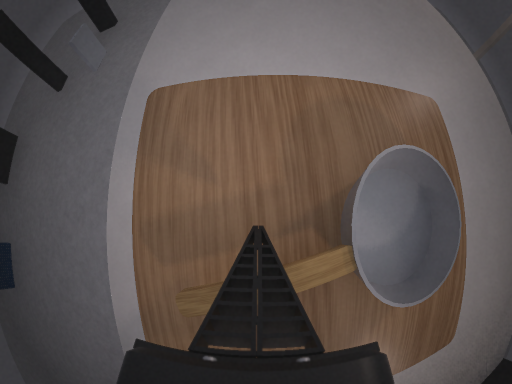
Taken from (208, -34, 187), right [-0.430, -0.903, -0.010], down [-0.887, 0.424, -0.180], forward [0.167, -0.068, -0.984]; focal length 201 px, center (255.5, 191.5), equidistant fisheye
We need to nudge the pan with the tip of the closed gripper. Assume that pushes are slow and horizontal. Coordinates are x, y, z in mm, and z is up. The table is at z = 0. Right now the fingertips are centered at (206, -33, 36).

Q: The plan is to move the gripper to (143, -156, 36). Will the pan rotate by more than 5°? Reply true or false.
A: false

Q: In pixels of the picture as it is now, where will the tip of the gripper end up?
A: (407, 228)

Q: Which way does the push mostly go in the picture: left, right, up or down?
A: right
